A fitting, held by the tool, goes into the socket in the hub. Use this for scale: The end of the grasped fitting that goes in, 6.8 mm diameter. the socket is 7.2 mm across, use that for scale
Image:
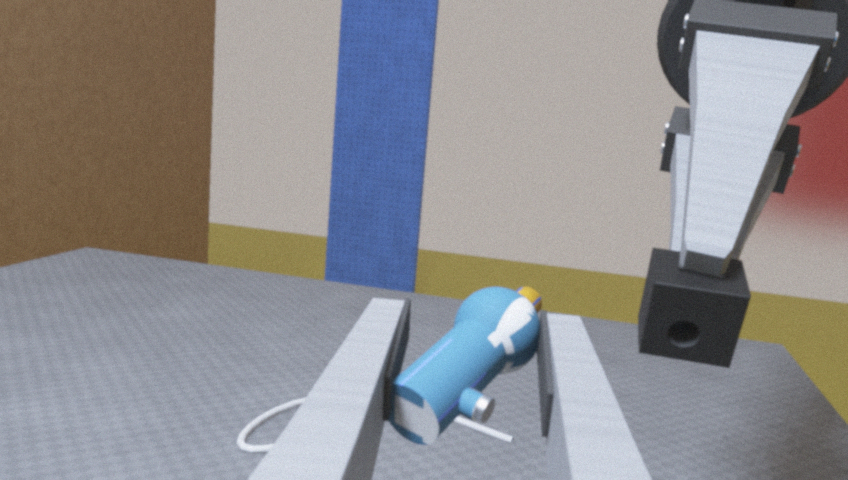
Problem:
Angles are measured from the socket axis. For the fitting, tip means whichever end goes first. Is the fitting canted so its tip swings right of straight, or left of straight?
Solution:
Right
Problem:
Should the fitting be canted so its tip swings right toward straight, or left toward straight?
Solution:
Left
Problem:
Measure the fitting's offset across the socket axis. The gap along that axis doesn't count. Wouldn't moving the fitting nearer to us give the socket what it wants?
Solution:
No
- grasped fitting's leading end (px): (529, 299)
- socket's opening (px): (683, 334)
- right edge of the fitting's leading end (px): (542, 303)
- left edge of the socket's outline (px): (667, 332)
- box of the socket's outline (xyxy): [667, 320, 700, 346]
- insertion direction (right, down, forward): [0.23, -0.47, 0.85]
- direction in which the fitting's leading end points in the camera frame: [0.58, -0.41, 0.71]
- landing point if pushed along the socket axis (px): (531, 290)
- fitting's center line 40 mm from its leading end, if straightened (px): (502, 419)
